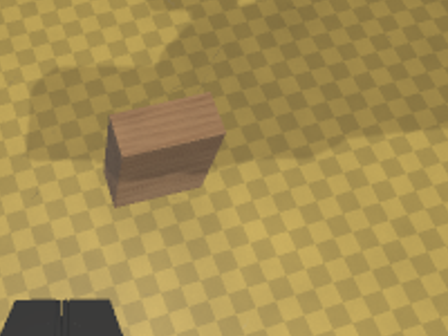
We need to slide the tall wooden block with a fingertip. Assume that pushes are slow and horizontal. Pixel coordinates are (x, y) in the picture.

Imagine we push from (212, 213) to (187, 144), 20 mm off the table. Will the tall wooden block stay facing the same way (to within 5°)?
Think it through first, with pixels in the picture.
In the picture, it goes mostly up.
The center of mass is at (159, 154). Projected to the push's height, it's at (156, 164).
The push's line passes right of the center of mass.
Pushing up, right of the center of mass, turns it counterclockwise.
Answer: No.
